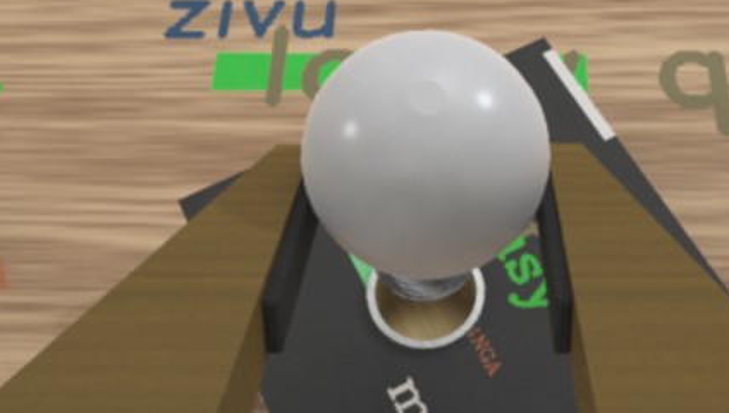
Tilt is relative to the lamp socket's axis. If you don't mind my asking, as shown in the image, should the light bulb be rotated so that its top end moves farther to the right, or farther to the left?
Its top end should move 2° farther to the left.
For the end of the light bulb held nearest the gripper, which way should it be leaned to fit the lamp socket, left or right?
left
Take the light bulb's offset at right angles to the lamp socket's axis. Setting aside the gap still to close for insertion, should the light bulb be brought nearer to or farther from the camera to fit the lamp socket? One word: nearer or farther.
farther
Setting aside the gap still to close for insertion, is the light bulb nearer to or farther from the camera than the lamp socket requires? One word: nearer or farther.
nearer
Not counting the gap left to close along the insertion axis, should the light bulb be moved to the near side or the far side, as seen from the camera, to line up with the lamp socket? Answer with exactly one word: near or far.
far
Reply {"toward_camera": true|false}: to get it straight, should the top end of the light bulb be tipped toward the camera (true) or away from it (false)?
{"toward_camera": false}
